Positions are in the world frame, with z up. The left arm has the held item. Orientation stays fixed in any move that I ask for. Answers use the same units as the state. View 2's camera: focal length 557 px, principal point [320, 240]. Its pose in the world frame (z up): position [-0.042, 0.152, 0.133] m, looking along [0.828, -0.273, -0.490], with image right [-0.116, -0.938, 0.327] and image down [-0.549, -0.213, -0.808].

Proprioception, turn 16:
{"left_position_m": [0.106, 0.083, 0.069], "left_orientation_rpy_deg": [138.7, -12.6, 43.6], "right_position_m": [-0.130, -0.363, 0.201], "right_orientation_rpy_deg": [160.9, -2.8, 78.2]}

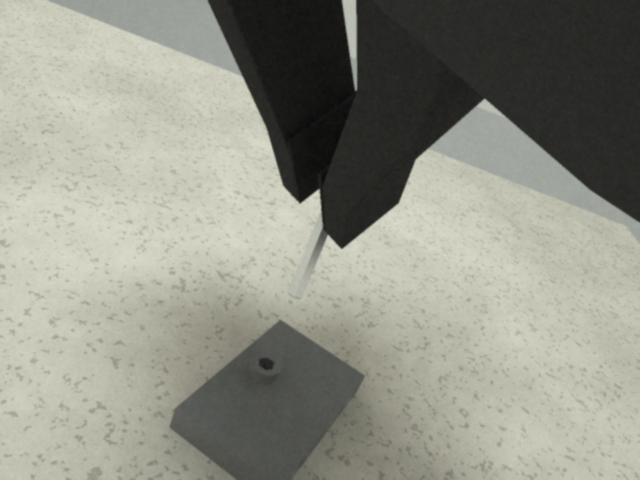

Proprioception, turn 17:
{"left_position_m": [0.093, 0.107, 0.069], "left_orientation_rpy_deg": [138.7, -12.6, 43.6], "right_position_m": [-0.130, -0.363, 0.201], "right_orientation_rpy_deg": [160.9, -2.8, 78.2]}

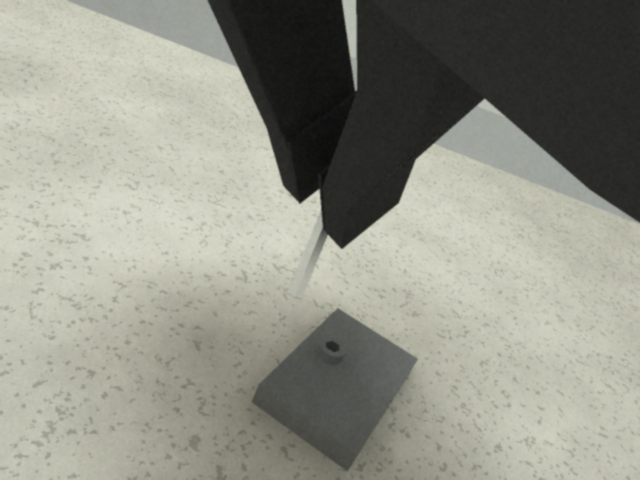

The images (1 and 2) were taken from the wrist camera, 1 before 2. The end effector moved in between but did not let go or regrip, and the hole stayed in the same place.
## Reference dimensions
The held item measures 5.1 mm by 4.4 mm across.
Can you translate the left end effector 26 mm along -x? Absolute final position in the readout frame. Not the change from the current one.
[0.067, 0.107, 0.069]
